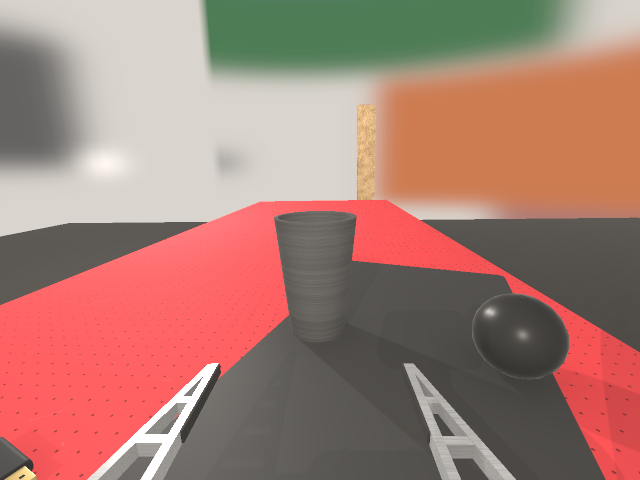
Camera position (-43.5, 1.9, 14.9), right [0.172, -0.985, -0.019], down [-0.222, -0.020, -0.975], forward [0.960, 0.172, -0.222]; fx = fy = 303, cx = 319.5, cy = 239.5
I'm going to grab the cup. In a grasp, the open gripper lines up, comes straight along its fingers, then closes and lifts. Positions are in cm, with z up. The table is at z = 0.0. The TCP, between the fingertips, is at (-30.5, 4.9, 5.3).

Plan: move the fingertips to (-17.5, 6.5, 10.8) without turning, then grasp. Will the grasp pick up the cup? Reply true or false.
true

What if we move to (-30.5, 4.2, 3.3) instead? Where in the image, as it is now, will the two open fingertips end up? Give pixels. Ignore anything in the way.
(235, 403) and (412, 404)

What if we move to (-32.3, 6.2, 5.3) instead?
(173, 389) and (372, 389)

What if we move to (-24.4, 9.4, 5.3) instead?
(202, 309) and (327, 308)

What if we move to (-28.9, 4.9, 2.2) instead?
(239, 397) and (396, 397)

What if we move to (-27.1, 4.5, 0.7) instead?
(259, 398) and (400, 398)

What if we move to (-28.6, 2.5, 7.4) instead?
(274, 315) and (445, 314)

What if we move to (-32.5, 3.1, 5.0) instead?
(236, 408) and (447, 408)

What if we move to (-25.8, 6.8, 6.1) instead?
(226, 309) and (364, 308)
